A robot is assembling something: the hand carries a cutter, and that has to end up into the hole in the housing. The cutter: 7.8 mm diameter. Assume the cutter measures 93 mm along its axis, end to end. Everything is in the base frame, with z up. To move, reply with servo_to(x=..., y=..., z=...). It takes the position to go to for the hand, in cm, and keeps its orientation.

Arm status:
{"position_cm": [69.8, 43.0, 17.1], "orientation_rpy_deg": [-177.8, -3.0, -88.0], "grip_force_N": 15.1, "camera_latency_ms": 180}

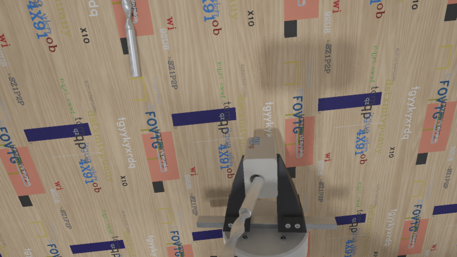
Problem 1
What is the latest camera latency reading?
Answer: 180 ms
